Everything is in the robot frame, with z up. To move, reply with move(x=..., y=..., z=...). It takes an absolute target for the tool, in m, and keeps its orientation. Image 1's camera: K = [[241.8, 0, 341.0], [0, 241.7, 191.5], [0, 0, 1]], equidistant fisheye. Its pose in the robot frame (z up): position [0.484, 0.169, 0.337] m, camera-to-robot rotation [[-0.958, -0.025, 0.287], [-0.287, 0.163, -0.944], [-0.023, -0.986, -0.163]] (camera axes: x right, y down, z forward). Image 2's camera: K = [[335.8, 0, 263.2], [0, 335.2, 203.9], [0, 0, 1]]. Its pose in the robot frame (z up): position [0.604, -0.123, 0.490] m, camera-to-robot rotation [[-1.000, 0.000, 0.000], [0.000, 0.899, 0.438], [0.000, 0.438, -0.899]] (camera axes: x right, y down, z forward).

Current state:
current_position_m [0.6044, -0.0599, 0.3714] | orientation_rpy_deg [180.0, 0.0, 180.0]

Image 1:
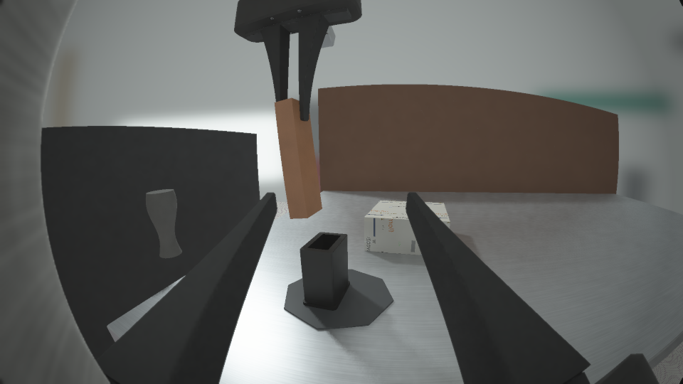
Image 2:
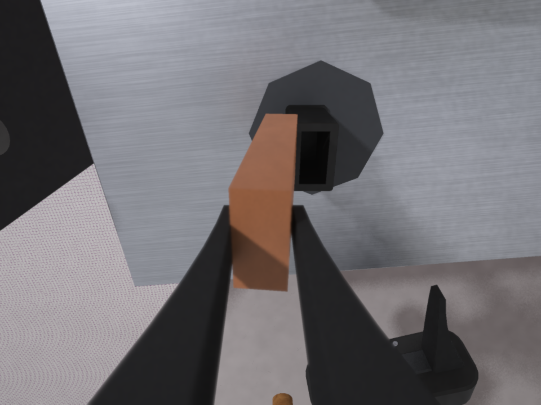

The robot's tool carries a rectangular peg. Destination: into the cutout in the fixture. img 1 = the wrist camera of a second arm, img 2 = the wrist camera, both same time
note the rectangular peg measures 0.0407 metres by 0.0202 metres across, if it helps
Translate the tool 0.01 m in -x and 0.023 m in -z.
move(x=0.5944, y=-0.0599, z=0.3484)
